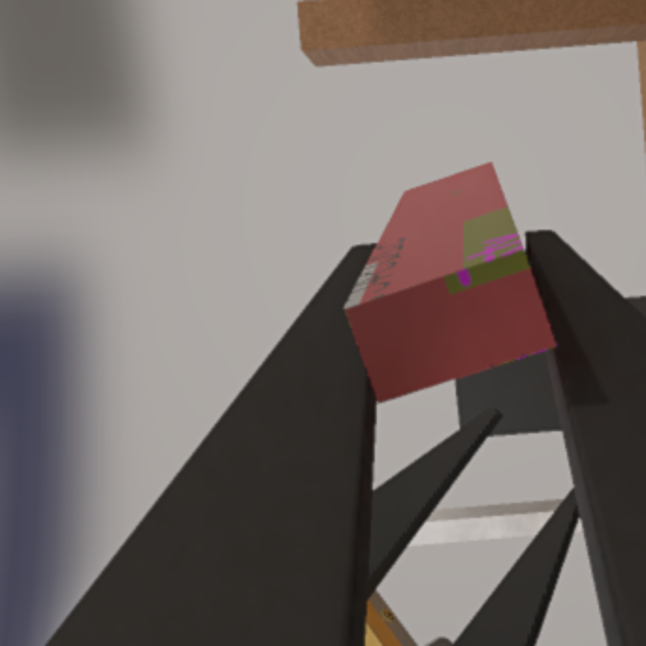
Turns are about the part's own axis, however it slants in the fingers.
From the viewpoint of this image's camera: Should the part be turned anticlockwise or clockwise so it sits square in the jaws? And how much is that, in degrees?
clockwise, 14.5°
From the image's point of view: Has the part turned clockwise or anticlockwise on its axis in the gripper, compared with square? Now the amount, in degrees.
anticlockwise, 14.5°
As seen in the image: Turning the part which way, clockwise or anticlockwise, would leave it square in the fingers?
clockwise
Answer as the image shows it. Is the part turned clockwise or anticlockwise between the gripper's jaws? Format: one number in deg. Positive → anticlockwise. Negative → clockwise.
14.5
